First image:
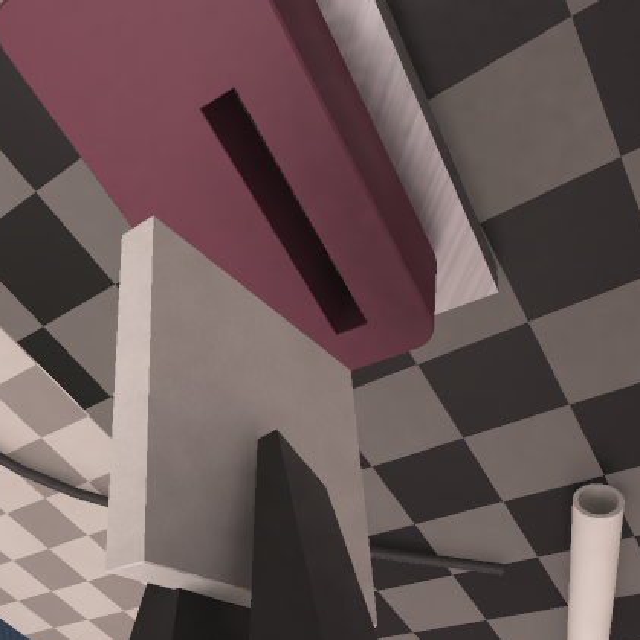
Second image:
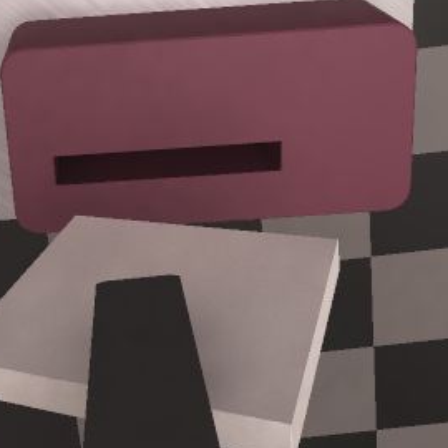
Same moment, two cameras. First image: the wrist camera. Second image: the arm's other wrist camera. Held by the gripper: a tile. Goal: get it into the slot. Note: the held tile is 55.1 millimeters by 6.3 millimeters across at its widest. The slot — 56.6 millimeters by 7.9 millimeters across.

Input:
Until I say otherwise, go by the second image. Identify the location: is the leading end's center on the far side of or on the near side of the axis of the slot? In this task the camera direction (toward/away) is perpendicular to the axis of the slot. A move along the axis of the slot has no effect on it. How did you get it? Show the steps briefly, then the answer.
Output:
The second image: leading end at (198, 239), slot at (167, 163)
The first image: leading end at (253, 312), slot at (291, 225)
Let g be the gap along the axis, d the offset away from the second image's camera, and s the offset to the right in the second image
s ≈ 2.4 mm
In the second image it looks 16.4 mm out along the axis: 0.42 g + 0.91 d - 0.01 s = 16.4
In the first image it looks 15.3 mm out along the axis: 0.48 g - 0.74 d - 0.46 s = 15.3
Solving: g = 36.2 mm, d = 1.3 mm
Answer: Far side
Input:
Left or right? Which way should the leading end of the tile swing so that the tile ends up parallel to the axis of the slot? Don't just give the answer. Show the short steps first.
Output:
Leading end at (198, 239)
10 mm back along its center line: (184, 265)
If it were straight, that would be at (206, 266)
The difference has a component of 20.8 px left
At about 5.18 px/mm, that's 20.8 / 5.18 = 4.0 mm
Its rear end leans asin(4.0 / 10) = 24° that way, so its leading end points right
Answer: Left
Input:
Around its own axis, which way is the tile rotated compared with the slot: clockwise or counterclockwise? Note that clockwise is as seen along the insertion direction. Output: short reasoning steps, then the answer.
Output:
Across its leading end, its midline runs from (78, 227) to (338, 253)
Matched to the slot, that would run from (77, 220) to (339, 261)
So it's rolled about 3° counterclockwise
Answer: Counterclockwise
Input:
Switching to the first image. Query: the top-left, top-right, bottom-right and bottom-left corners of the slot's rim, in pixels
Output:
(200, 109), (234, 88), (367, 323), (336, 335)
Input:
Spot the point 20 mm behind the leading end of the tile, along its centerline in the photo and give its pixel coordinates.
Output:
(258, 415)
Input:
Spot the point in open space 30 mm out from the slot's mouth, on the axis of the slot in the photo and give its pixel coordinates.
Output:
(264, 305)
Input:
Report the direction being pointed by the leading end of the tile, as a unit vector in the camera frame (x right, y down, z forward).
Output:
[-0.04, -0.91, 0.41]
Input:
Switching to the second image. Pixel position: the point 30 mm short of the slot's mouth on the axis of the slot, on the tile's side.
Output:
(182, 222)
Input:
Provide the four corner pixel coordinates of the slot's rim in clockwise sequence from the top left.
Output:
(53, 157), (281, 141), (281, 170), (56, 185)
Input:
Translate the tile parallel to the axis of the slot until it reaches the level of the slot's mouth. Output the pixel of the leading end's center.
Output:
(178, 165)
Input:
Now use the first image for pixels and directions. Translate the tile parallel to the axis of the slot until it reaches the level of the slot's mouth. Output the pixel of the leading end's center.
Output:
(288, 213)
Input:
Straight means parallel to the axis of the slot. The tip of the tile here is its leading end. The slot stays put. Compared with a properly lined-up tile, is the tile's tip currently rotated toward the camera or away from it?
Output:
The tip is rotated 17° toward the camera.
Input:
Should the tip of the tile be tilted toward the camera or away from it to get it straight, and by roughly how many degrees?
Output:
Away from the camera, 17°
